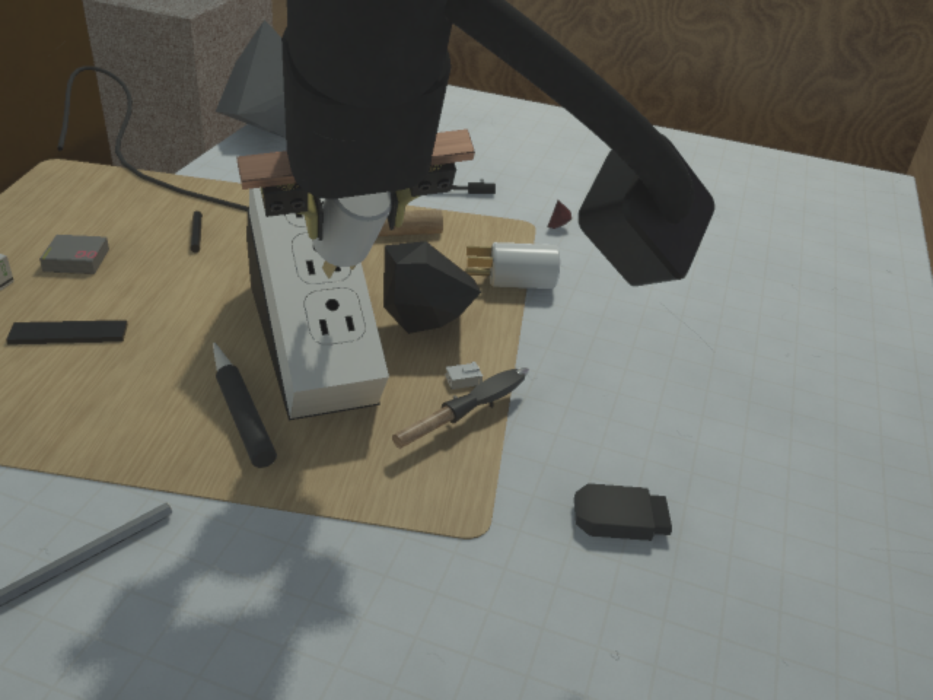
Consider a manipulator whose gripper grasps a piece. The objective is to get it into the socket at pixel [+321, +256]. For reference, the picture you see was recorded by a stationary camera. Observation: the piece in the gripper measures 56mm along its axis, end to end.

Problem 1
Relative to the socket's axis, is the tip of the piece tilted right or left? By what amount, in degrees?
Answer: Left, 7°
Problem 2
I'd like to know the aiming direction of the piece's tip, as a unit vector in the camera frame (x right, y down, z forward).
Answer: [-0.35, 0.42, 0.84]
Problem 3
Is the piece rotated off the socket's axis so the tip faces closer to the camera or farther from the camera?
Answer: Closer
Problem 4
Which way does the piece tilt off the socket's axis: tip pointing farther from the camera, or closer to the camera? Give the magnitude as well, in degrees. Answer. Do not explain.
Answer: Closer, 3°
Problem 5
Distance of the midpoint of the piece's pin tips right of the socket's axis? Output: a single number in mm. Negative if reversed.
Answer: 5
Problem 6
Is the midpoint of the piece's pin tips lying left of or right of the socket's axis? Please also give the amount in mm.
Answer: Right, 5 mm
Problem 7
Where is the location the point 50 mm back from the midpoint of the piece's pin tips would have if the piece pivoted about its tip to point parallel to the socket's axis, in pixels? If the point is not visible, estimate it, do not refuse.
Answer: [343, 201]
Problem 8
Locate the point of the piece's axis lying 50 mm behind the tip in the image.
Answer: [359, 200]
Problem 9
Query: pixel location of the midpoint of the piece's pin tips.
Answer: [332, 260]
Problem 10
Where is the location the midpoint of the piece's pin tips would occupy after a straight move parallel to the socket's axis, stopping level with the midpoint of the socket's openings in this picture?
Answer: [329, 277]
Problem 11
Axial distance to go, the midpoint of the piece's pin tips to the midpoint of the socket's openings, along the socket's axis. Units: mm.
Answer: 17 mm
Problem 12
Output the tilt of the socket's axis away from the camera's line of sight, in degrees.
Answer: 30°
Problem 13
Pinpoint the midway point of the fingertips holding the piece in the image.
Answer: [353, 221]
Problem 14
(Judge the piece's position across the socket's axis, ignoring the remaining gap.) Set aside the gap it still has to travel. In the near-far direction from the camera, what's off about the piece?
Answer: It's too near the camera.
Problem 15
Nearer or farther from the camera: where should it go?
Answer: farther
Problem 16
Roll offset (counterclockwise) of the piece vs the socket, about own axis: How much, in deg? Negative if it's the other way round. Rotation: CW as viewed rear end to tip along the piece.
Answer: 18
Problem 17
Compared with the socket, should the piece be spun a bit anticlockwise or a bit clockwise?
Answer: clockwise
